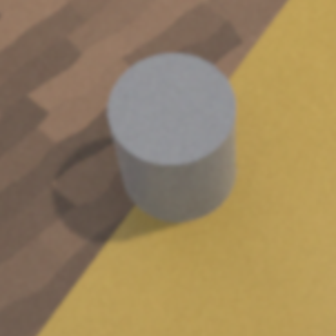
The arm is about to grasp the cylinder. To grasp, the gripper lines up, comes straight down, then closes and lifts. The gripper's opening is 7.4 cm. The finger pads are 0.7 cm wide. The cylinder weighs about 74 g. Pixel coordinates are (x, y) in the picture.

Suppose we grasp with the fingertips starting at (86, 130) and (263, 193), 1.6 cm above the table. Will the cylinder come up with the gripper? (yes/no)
yes
